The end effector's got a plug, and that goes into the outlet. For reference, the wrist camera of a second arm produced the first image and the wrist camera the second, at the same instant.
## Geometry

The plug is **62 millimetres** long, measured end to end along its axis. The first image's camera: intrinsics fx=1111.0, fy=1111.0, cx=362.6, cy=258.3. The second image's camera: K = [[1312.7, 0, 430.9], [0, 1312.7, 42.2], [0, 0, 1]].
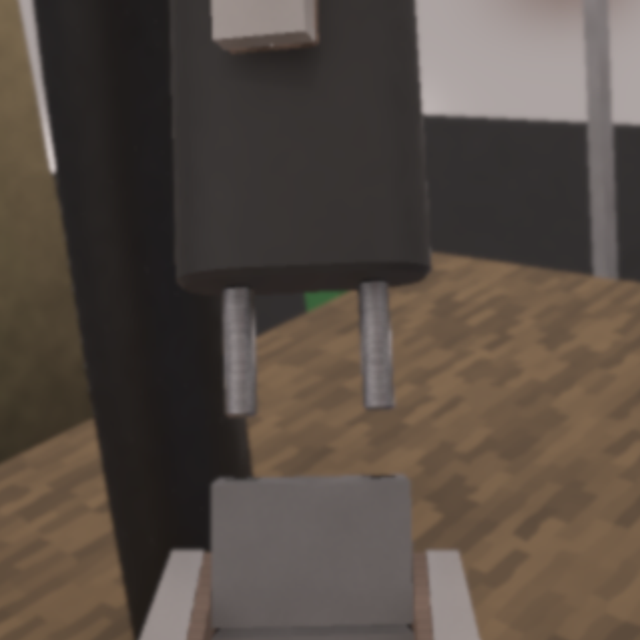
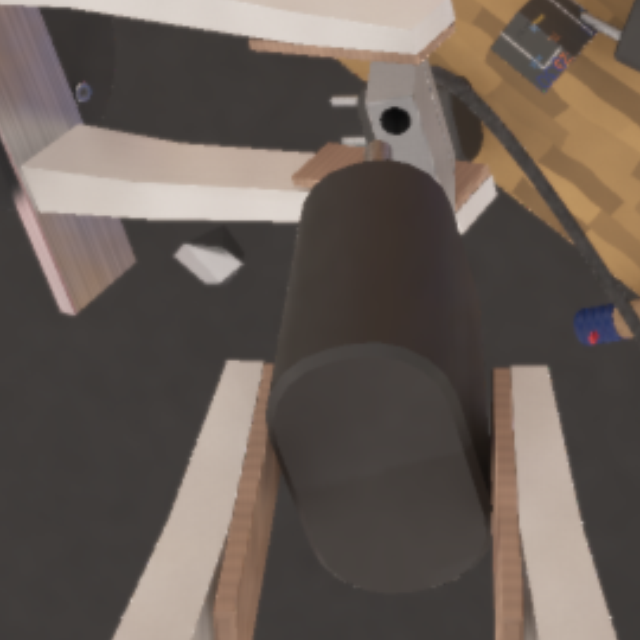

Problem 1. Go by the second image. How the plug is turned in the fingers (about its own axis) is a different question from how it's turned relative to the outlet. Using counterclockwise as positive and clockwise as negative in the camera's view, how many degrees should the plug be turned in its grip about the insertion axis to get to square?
-15°
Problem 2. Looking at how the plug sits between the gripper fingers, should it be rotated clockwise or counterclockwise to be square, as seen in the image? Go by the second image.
Clockwise
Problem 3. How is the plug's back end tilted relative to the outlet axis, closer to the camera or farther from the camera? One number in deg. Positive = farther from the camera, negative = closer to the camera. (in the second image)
-2
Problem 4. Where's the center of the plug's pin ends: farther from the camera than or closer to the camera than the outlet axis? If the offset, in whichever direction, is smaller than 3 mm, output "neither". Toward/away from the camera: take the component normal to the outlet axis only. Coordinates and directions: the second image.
neither
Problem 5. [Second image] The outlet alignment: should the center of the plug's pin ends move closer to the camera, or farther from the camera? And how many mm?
Closer, 1 mm
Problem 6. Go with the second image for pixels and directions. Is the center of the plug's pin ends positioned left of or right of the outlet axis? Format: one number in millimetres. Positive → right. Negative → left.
-2
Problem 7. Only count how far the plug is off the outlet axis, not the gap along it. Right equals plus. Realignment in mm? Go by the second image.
2 mm
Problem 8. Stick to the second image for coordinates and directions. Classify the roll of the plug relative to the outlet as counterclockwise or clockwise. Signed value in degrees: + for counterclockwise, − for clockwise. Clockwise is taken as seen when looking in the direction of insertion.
0
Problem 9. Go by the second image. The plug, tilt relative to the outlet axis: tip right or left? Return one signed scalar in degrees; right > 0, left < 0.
-1
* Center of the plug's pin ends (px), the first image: (310, 413)
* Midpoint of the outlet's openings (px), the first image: (311, 478)
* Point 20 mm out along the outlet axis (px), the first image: (309, 334)
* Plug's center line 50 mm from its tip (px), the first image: (296, 67)
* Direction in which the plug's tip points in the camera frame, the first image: [0.05, 0.99, -0.16]
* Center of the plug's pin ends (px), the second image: (394, 203)
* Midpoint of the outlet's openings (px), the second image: (410, 171)
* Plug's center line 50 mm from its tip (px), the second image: (385, 408)
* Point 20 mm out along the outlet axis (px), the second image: (406, 239)
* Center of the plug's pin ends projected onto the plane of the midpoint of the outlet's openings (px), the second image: (397, 174)
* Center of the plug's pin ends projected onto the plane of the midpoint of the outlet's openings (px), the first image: (311, 479)
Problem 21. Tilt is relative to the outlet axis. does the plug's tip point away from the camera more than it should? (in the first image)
no
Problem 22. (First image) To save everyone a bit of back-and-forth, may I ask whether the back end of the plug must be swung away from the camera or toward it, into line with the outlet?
Toward
